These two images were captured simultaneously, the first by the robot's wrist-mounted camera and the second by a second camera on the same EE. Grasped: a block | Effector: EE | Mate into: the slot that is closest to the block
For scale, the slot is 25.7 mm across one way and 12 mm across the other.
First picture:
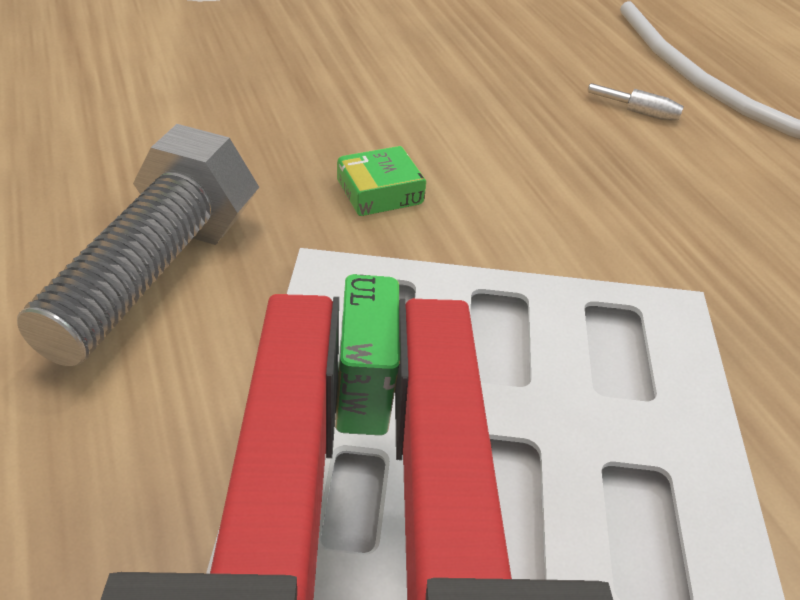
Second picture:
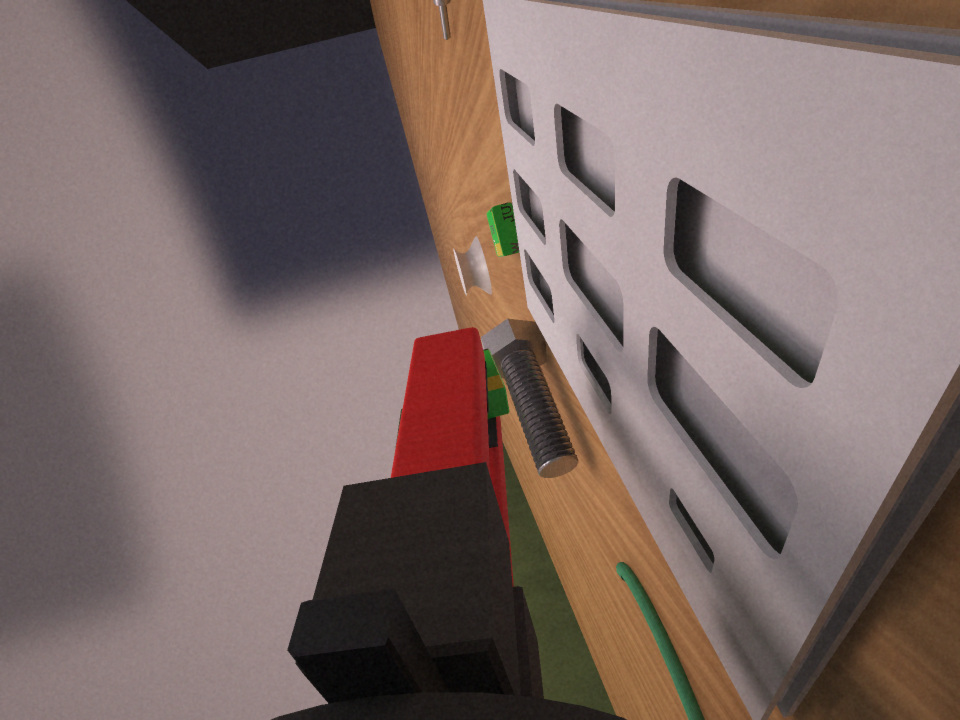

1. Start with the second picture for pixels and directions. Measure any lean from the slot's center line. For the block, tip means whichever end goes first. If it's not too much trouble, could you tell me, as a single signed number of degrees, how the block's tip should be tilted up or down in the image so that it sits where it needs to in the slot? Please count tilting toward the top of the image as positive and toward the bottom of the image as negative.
+2°

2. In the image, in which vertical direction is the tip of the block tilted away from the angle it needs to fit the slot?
Down

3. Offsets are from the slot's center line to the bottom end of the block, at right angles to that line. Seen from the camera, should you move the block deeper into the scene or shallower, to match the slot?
Shallower

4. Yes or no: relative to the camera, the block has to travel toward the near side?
Yes

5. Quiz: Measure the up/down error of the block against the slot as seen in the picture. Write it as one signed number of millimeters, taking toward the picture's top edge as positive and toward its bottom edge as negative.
+5.9 mm

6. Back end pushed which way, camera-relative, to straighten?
Away from the camera.

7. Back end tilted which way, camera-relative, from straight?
Toward the camera.

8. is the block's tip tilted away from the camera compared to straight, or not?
yes
